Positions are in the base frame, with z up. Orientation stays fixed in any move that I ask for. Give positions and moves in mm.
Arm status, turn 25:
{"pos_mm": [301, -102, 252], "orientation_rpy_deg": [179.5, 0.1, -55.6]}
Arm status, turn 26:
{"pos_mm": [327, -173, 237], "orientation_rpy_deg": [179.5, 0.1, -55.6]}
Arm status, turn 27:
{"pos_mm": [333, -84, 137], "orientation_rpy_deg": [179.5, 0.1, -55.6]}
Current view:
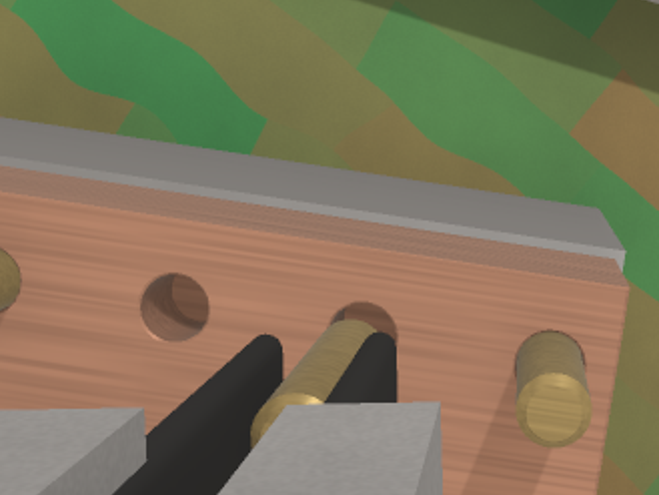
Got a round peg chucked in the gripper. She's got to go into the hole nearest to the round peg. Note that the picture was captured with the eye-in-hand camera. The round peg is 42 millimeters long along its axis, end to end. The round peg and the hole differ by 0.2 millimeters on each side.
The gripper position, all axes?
[333, -84, 137]
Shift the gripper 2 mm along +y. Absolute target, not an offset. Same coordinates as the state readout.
[333, -82, 137]
